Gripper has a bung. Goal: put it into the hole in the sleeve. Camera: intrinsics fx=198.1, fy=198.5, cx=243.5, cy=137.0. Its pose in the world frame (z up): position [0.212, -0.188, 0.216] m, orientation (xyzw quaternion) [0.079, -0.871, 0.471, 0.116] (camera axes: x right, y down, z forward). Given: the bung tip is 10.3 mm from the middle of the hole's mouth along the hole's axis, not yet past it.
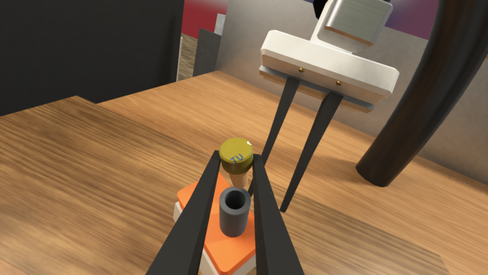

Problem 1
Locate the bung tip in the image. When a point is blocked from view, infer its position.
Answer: (240, 181)
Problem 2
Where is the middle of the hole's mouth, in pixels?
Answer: (235, 199)
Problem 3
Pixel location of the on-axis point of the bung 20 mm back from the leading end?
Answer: (237, 165)
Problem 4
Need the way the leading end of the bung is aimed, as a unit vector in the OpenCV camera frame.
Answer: [0.06, 0.70, 0.71]
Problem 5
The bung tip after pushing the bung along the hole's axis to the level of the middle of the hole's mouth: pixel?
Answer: (239, 188)
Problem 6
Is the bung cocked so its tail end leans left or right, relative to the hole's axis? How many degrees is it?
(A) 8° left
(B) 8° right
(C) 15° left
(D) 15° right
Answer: A
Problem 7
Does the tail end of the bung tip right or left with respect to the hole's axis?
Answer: Left
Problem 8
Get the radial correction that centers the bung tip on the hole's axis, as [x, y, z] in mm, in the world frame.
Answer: [2.1, 9.4, -2.1]
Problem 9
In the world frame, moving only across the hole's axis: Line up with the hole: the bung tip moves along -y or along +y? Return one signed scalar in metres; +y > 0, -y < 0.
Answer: +0.0094
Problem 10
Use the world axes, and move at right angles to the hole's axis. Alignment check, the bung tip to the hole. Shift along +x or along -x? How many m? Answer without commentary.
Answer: 0.0021 m +x
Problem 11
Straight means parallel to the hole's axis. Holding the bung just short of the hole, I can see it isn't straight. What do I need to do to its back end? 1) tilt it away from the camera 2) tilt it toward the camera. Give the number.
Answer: 1
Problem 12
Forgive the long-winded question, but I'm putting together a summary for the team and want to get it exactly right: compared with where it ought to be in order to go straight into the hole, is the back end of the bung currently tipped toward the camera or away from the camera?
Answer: Toward
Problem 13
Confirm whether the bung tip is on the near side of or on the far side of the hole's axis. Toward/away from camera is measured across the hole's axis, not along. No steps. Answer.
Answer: Far side
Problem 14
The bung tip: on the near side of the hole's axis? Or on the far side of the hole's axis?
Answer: Far side
